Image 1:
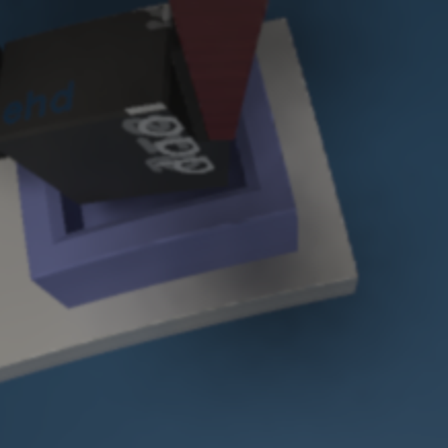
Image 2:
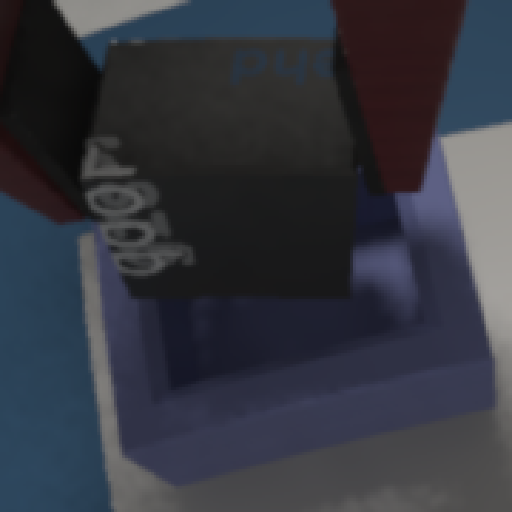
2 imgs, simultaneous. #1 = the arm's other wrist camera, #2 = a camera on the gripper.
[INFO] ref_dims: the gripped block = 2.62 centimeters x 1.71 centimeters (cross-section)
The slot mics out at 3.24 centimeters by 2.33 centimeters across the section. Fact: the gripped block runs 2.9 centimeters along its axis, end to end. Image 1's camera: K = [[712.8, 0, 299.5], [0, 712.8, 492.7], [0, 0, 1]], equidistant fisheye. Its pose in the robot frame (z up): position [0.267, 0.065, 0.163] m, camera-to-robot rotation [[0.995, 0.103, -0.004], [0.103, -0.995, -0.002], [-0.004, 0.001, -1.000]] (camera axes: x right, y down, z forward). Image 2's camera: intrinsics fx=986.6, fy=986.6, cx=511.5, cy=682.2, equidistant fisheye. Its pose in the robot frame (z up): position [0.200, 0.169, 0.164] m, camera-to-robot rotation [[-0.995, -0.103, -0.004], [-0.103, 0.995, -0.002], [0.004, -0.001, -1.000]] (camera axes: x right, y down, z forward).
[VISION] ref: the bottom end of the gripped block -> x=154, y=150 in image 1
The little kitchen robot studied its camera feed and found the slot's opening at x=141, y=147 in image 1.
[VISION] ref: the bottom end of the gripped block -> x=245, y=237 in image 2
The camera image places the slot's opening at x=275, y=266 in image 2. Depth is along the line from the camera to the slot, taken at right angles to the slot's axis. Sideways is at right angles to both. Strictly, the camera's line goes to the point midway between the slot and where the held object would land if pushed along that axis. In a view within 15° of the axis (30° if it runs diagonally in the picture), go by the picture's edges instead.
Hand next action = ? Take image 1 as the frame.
Swing the gripped block's tail end 10 degrees right, pivoting on its leading end. Twist it 13 degrees counterclockwise, as seen from its tail end. Shift the gripped block 3.6 mm farther from the camera. Then push it straight in.
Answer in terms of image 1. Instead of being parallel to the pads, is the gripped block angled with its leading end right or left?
Right
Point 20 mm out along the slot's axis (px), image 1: x=114, y=88
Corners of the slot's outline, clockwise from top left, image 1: x=47, y=120, x=220, y=73, x=246, y=182, x=62, y=230
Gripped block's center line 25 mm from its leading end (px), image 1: x=89, y=82
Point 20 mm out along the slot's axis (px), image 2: x=234, y=191
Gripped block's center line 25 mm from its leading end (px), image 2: x=229, y=121
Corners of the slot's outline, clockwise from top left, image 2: x=142, y=224, x=387, y=157, x=423, y=317, x=164, y=386
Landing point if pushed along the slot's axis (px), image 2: x=252, y=249
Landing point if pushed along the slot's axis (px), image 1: x=158, y=159
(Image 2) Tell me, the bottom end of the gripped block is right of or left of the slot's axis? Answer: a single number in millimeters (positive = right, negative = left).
-1.4
